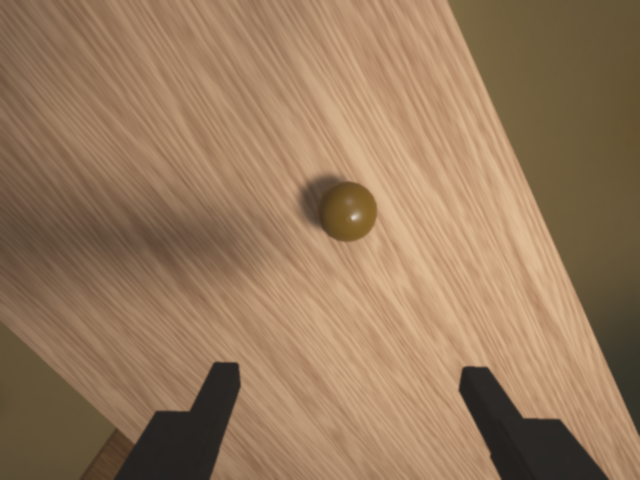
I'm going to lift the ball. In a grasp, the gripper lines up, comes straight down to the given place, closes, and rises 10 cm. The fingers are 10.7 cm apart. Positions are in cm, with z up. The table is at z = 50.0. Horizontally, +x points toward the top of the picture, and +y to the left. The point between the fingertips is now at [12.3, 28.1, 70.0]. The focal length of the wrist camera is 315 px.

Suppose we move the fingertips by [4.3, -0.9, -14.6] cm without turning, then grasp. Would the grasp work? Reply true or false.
false
